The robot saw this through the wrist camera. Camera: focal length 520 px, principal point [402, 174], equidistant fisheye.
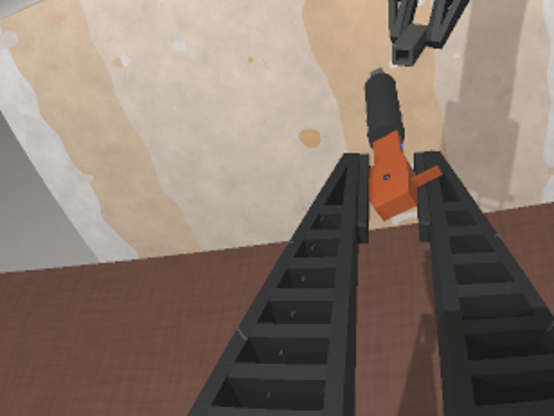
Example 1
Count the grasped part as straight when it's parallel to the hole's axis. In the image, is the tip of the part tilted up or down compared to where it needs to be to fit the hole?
down
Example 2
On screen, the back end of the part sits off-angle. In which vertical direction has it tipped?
Up
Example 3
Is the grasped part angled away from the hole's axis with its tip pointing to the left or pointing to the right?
Left
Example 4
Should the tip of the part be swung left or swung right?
It should be swung right.
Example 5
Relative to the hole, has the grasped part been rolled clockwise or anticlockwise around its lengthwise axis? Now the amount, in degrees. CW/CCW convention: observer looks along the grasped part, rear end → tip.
Hard to tell from this view: somewhere between 0.0° and 40.0° anticlockwise. A closer look or another angle would help.
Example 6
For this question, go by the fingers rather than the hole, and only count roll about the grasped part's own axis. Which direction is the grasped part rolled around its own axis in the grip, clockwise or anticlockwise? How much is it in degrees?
Hard to tell from this view: somewhere between 13.0° anticlockwise and 53.0° anticlockwise. A closer look or another angle would help.
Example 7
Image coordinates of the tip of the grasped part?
[378, 74]
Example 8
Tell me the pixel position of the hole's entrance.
[402, 56]
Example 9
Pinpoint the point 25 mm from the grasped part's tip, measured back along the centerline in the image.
[382, 106]
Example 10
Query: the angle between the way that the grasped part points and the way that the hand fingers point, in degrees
4.9
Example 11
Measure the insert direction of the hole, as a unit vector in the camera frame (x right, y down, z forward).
[0.29, -0.58, 0.76]
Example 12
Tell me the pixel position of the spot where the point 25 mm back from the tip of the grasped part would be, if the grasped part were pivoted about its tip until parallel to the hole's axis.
[351, 110]
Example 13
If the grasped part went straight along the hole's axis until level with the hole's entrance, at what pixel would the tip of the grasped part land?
[393, 54]
